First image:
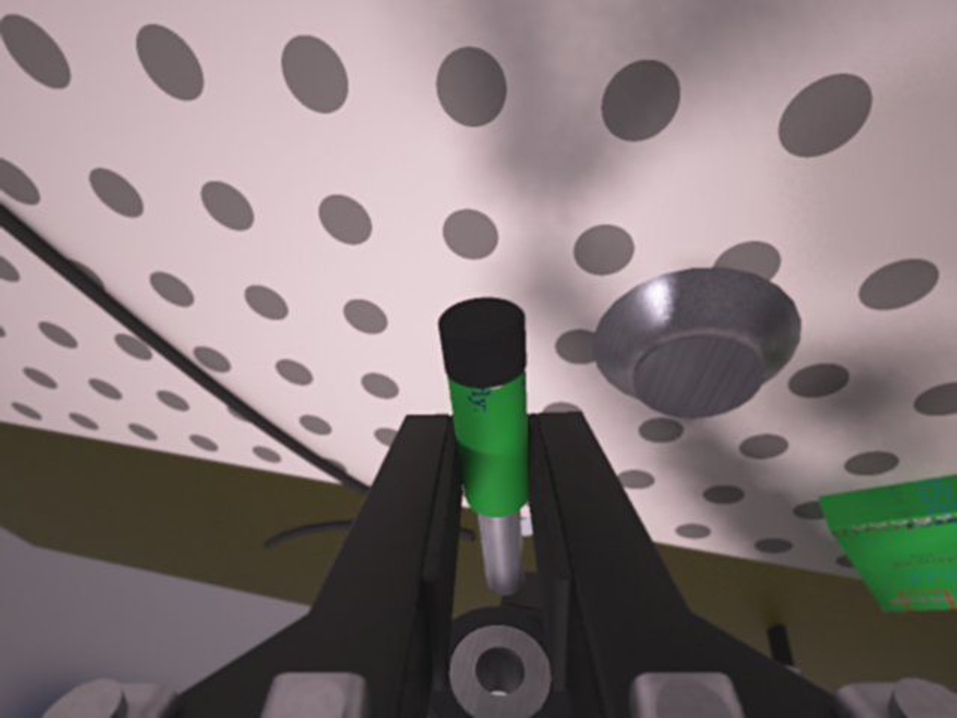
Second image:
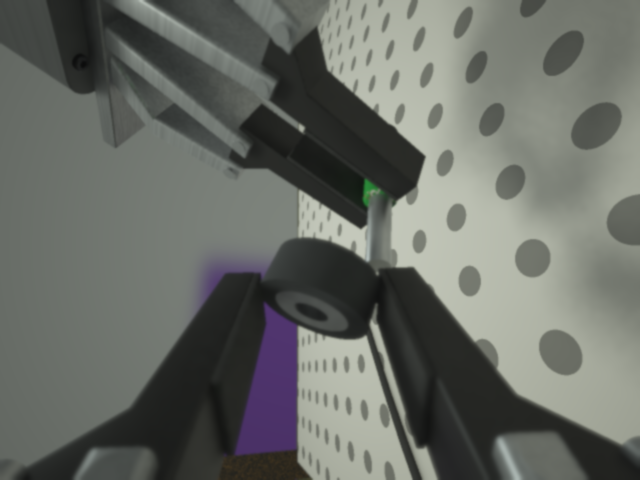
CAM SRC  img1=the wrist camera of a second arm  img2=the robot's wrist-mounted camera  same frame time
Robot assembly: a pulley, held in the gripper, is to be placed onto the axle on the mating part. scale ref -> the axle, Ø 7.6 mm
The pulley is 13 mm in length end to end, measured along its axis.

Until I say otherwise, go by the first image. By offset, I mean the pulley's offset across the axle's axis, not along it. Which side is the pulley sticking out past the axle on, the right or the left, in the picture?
left
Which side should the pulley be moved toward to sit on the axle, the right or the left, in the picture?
right
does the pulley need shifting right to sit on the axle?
yes
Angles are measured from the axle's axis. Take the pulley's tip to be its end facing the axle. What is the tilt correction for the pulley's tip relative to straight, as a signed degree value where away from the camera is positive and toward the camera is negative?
-12°
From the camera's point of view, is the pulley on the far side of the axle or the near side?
The near side
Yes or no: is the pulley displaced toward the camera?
Yes
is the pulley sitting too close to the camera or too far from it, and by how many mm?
too close to the camera, 14.2 mm
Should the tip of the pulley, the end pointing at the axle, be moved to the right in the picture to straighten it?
No
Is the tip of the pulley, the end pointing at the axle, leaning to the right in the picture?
Yes
